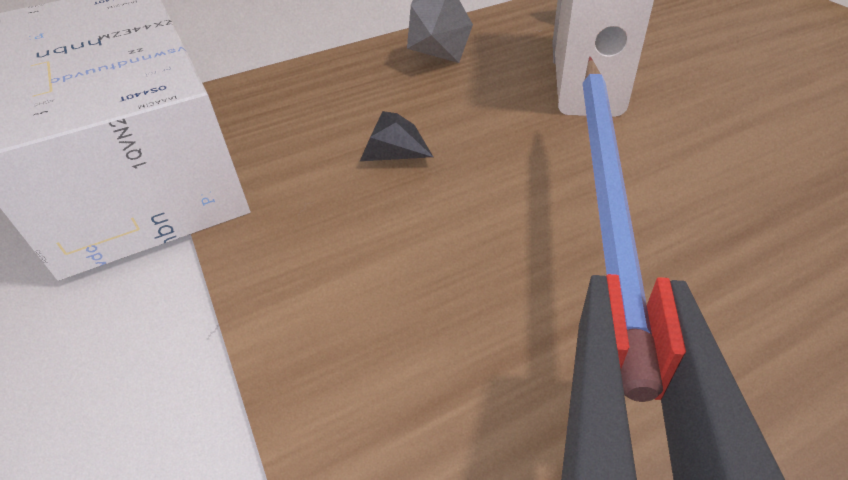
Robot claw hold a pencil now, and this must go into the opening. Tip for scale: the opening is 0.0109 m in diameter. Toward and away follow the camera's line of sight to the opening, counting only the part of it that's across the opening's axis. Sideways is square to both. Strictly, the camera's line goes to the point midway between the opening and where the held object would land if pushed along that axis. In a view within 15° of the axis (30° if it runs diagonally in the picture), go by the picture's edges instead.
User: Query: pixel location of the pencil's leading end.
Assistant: (589, 57)
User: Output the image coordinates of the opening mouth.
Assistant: (611, 41)
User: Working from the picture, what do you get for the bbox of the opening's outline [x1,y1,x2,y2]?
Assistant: [595, 26, 626, 55]
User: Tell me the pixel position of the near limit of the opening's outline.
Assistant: (608, 27)
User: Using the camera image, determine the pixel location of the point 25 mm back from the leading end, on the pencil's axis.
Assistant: (596, 96)
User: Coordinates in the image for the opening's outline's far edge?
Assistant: (613, 55)
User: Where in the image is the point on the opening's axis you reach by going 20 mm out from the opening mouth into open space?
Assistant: (617, 69)
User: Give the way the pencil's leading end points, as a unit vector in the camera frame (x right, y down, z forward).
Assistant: [0.12, -0.71, 0.69]
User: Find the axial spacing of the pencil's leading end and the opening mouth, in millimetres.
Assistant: 13.1
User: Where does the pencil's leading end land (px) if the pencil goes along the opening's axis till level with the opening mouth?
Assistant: (587, 39)
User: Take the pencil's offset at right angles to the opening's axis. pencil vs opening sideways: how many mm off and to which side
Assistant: 7.7 mm, left
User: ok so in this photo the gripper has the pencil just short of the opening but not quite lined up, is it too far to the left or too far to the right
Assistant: too far to the left
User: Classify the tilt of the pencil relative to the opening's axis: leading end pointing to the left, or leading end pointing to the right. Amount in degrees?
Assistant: 0°
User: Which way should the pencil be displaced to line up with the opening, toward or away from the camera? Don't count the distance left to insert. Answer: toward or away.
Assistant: away
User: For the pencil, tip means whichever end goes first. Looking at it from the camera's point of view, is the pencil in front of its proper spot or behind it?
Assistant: front
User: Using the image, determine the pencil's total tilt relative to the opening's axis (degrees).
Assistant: 0
